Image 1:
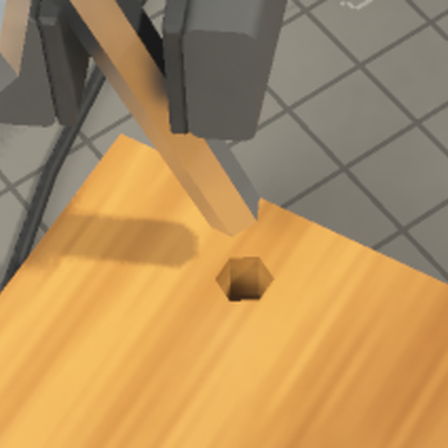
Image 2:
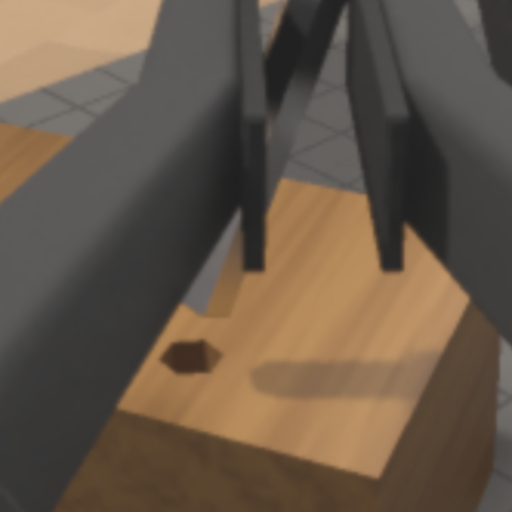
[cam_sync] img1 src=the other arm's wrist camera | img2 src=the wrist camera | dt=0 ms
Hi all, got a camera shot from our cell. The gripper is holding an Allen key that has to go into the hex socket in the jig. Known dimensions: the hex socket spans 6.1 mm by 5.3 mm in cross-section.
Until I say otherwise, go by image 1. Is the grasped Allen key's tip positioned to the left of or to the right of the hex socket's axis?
left

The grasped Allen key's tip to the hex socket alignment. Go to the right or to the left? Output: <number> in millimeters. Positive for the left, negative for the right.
-1

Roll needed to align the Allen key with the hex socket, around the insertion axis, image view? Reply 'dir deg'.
cw 23

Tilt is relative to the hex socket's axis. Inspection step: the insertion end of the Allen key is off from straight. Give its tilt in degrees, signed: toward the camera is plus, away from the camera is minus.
-4°

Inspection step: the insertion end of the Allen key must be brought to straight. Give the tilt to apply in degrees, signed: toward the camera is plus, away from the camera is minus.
4°

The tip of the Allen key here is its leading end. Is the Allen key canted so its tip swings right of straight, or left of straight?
Right

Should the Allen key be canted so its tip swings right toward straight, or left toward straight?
Left

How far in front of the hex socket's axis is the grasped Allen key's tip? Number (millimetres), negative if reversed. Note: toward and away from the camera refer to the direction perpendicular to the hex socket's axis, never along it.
-3

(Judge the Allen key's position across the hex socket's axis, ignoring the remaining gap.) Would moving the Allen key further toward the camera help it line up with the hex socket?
Yes

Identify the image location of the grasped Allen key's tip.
(236, 213)

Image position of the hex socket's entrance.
(244, 279)

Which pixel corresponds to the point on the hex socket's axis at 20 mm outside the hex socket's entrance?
(244, 148)

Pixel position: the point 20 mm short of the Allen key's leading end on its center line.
(156, 92)

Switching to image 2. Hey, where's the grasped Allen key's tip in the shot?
(202, 304)

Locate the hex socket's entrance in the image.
(191, 357)

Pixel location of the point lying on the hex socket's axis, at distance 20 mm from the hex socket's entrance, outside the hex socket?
(188, 163)

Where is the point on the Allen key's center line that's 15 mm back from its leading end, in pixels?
(257, 154)

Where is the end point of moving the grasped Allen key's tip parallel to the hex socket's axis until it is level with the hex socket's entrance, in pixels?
(202, 373)

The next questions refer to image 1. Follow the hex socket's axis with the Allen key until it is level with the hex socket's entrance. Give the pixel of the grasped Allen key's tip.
(236, 257)

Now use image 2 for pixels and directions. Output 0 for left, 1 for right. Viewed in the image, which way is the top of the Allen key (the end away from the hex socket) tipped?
1

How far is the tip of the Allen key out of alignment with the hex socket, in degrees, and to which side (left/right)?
19 degrees, left
